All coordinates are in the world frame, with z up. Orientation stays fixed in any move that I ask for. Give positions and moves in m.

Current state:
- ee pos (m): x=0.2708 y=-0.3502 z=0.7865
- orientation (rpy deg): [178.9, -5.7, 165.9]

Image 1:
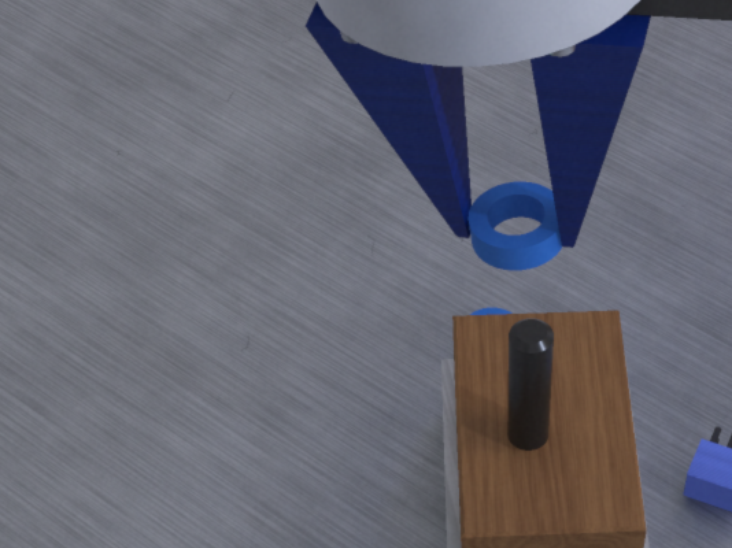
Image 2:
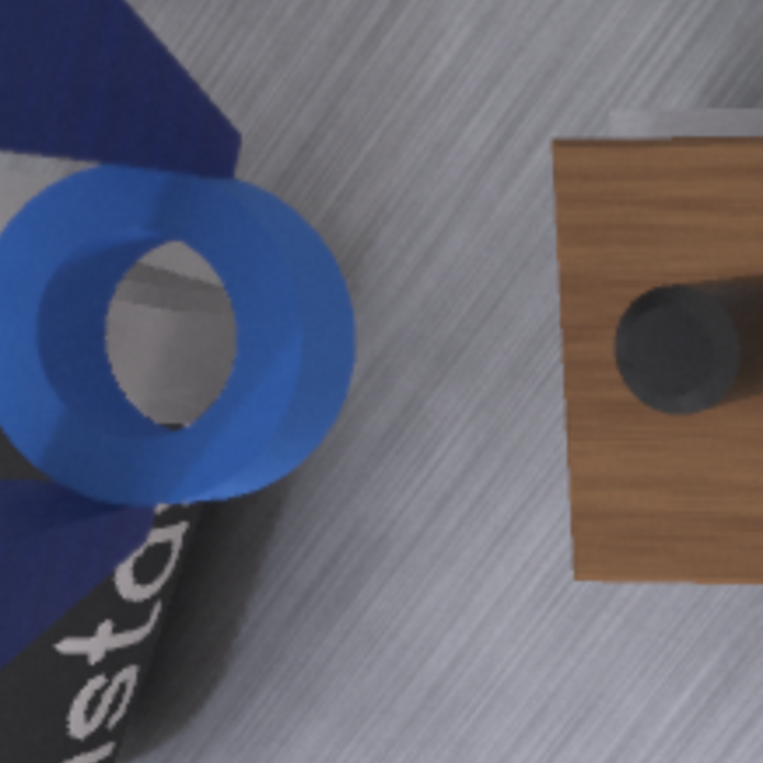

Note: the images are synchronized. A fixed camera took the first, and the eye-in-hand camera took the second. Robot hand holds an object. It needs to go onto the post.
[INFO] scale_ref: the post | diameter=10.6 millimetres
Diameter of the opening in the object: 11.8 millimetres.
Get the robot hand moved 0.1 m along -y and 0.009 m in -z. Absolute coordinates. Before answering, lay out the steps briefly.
Now at x=0.2708 y=-0.3502 z=0.7865
Move by x=0.0000 y=-0.1000 z=-0.0090
x: 0.2708 + 0.0000 = 0.2708
y: -0.3502 - 0.1000 = -0.4502
z: 0.7865 - 0.0090 = 0.7775
Final answer: x=0.2708 y=-0.4502 z=0.7775
